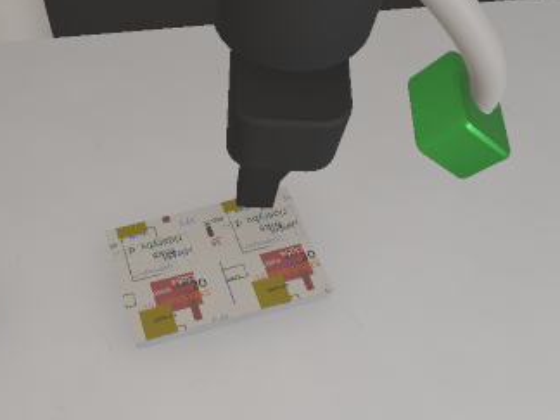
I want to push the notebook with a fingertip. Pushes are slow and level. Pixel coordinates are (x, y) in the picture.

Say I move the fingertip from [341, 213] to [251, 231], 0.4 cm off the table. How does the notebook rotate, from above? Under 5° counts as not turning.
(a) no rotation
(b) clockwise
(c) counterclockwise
c
